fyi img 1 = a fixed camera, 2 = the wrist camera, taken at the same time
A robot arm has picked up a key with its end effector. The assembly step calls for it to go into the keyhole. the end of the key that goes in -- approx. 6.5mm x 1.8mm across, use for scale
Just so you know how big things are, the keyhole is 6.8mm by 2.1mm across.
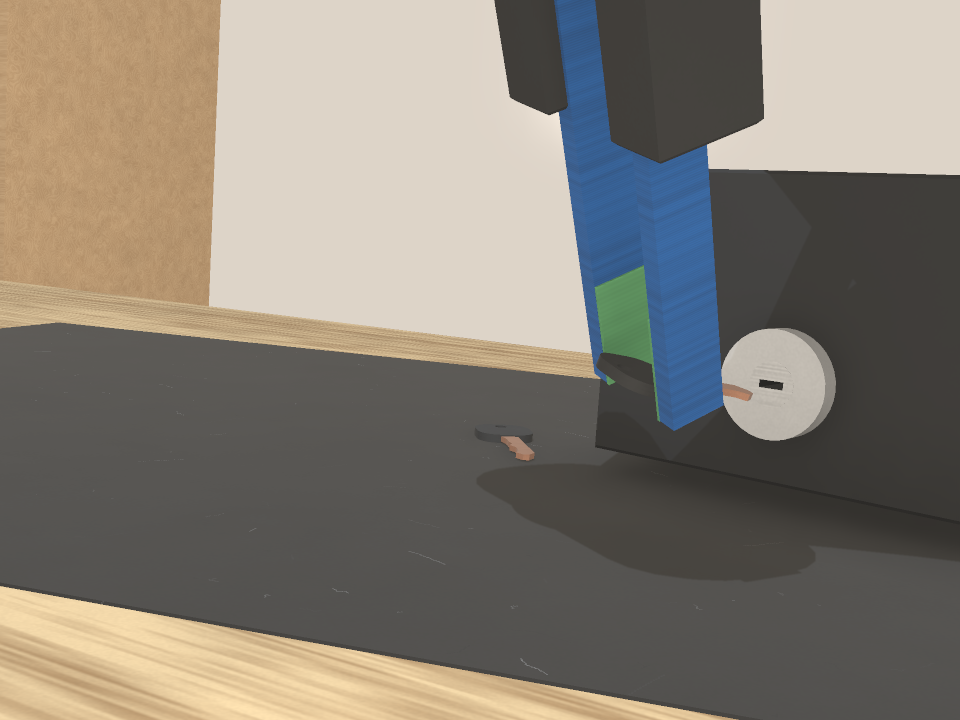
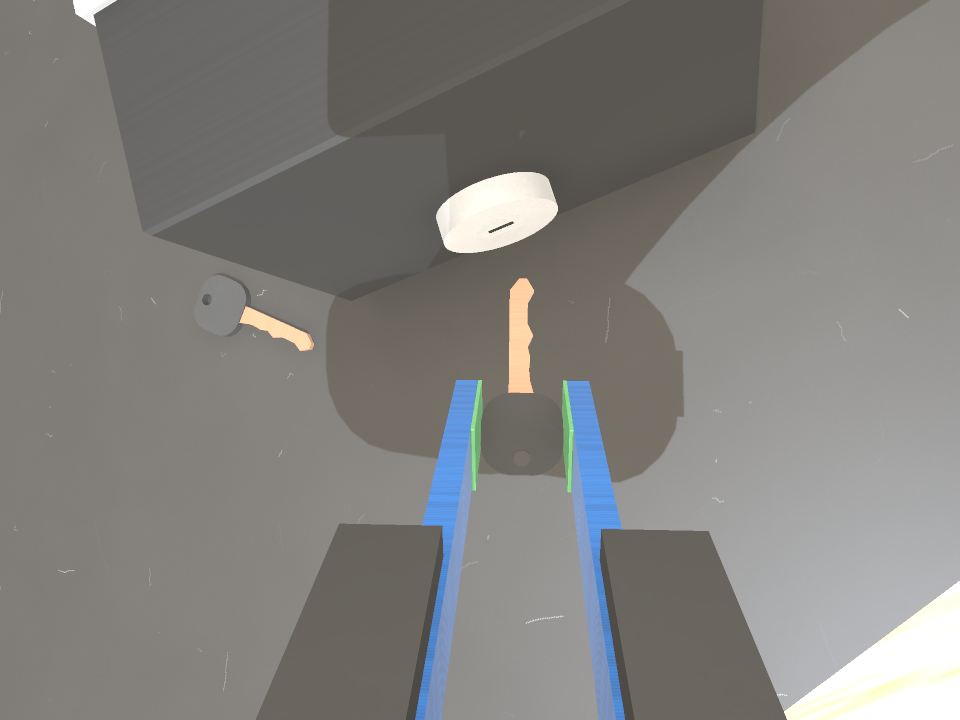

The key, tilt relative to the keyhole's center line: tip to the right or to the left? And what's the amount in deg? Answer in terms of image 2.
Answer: right, 17 deg
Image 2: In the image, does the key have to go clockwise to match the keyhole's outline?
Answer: No.
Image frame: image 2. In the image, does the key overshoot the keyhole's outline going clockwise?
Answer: Yes.
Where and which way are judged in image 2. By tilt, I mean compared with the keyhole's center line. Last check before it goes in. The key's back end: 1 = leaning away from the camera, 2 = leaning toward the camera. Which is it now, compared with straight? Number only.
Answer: 2
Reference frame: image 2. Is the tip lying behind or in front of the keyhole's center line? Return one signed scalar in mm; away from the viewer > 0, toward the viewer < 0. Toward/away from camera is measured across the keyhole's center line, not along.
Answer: 1.3
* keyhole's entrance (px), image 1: (771, 384)
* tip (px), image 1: (749, 394)
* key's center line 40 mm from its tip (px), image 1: (635, 375)
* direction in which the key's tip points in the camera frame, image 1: [0.80, 0.13, 0.58]
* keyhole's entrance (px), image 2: (501, 227)
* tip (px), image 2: (523, 279)
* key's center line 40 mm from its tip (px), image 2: (521, 441)
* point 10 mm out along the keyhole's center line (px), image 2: (513, 263)
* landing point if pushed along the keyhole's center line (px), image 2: (505, 227)
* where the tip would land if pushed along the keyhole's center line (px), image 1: (773, 390)
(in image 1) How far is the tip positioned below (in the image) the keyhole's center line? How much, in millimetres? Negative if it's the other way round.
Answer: 1.7
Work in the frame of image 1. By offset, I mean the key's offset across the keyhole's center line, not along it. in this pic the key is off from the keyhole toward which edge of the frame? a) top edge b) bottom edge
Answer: b
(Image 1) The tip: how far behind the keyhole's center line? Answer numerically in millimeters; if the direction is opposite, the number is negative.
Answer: -0.4
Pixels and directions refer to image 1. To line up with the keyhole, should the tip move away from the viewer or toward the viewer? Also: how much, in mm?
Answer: away, 0.4 mm
